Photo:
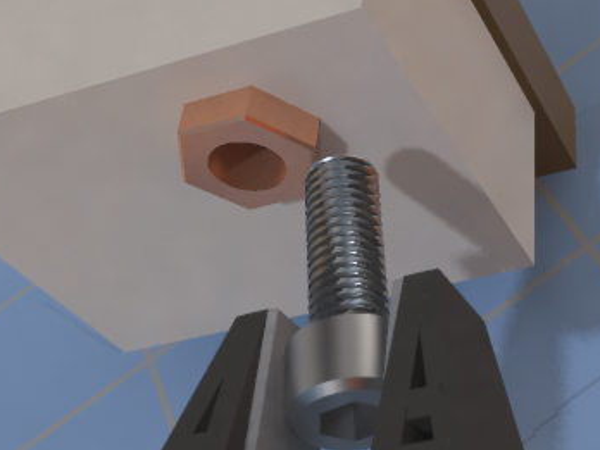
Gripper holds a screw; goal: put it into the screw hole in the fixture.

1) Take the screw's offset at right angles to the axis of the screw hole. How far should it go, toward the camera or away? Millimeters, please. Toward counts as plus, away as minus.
-7.2 mm
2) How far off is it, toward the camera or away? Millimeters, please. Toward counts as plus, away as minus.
+7.2 mm
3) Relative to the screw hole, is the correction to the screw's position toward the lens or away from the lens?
Away from the lens
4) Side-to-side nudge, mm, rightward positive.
-10.2 mm
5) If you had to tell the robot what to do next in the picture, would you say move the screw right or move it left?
I'd say move it left.
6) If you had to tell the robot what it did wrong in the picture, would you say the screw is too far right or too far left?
I'd say it's too far right.
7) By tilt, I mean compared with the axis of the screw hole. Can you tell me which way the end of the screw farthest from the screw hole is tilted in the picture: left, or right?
Right
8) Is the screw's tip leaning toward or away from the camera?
It's leaning away from the camera.
